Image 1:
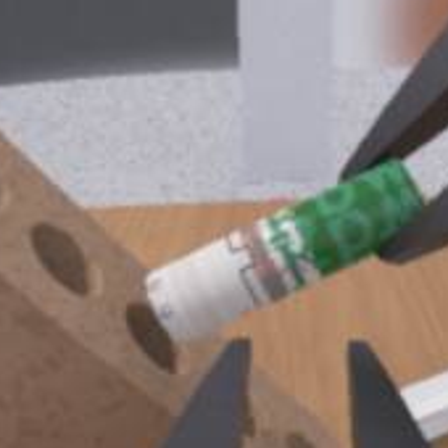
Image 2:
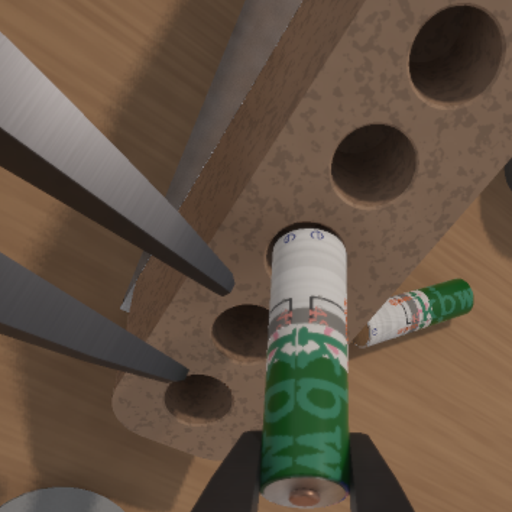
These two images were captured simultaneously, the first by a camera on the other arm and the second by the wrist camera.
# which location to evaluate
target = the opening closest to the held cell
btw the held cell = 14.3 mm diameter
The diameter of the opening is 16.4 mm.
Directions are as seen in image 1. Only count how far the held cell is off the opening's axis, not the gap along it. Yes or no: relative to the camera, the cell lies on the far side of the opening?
No

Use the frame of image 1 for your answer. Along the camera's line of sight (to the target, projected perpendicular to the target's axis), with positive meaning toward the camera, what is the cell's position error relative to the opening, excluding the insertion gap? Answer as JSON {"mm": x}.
{"mm": 4.0}

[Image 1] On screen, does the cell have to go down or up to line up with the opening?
Down

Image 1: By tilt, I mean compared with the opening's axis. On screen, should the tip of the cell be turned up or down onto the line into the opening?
down

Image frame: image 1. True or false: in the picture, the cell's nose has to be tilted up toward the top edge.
False

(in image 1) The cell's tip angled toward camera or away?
toward
